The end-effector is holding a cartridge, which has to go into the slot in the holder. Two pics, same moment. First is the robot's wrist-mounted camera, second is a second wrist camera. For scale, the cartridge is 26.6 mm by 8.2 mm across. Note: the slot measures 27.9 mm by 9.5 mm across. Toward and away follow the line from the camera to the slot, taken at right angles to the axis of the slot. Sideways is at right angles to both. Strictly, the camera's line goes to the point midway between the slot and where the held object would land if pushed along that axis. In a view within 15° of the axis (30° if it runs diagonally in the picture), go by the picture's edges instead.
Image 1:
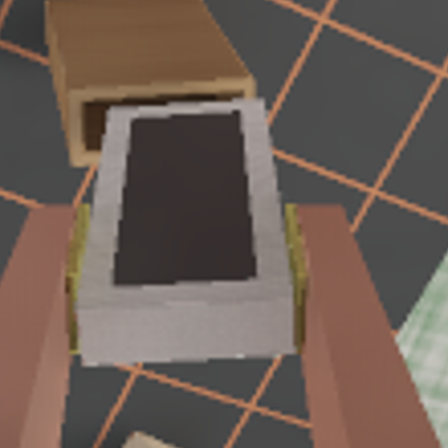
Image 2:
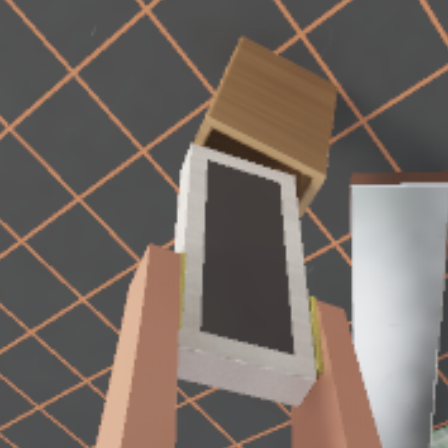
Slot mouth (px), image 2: (255, 169)
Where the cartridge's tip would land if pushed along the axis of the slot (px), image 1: (184, 116)
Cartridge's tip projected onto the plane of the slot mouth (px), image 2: (240, 165)
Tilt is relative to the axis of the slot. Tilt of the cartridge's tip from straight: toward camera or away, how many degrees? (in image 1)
Away, 4°
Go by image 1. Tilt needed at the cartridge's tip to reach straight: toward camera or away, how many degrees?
Toward, 4°
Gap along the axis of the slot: 4 mm
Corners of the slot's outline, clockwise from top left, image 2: (212, 128), (313, 179), (295, 208), (197, 159)
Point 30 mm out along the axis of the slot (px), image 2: (236, 234)
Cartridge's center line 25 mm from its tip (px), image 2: (238, 235)
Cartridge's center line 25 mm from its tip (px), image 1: (187, 186)
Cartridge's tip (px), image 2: (237, 173)
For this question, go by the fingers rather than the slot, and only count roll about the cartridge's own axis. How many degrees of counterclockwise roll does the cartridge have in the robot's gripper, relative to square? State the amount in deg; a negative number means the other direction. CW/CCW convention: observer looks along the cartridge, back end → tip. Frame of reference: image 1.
4
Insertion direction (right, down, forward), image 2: [0.15, -0.64, 0.76]
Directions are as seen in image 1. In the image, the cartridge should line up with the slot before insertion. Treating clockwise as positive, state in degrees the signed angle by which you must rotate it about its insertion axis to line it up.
+4°
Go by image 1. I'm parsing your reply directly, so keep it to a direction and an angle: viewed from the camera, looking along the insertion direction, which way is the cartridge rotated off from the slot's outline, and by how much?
counterclockwise 4°
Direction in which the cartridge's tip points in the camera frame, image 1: [0.01, -0.42, 0.91]
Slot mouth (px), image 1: (163, 122)
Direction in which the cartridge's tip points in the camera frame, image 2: [-0.01, -0.70, 0.71]
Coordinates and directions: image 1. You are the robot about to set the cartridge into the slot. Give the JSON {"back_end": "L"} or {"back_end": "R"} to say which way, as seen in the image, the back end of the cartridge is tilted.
{"back_end": "L"}
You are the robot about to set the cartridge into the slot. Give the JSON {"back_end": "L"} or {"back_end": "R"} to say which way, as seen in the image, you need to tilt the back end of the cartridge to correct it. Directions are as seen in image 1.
{"back_end": "R"}
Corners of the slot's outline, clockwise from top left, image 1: (83, 102), (241, 92), (240, 141), (85, 152)
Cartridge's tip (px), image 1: (188, 125)
